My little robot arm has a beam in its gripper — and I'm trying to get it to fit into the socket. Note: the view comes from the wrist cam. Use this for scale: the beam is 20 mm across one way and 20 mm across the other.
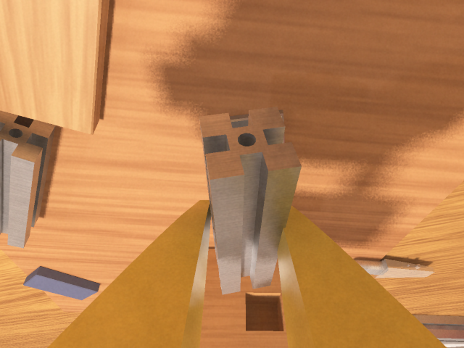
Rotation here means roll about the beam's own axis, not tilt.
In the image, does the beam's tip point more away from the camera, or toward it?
away
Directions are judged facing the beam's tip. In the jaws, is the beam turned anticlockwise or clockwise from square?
clockwise
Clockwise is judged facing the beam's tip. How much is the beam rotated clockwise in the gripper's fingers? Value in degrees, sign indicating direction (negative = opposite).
+11
